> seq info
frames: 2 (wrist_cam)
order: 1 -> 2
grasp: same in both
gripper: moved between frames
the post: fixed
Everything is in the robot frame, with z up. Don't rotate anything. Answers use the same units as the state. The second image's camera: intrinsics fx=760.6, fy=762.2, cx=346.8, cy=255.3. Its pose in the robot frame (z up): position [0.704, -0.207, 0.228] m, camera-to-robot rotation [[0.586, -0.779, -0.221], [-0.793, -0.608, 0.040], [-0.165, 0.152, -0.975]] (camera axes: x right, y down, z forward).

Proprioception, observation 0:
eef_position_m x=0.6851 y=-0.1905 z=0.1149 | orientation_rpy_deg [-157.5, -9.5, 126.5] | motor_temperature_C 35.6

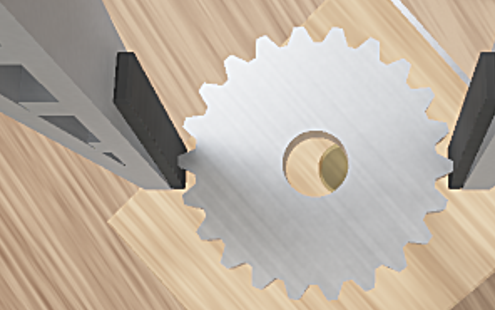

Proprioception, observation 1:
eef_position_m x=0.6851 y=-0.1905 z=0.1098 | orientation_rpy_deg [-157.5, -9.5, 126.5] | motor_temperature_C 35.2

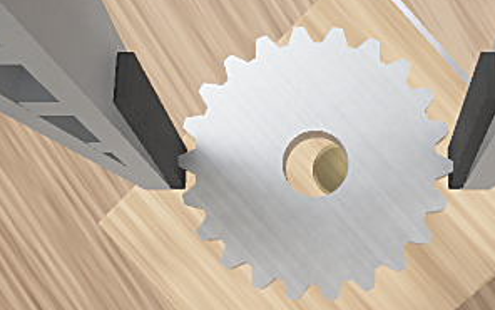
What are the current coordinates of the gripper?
x=0.6851 y=-0.1905 z=0.1098

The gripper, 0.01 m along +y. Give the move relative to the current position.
x=0.0000 y=0.0100 z=0.0000

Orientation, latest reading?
[-157.5, -9.5, 126.5]

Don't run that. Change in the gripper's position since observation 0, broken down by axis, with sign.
x=0.0000 y=0.0000 z=-0.0051
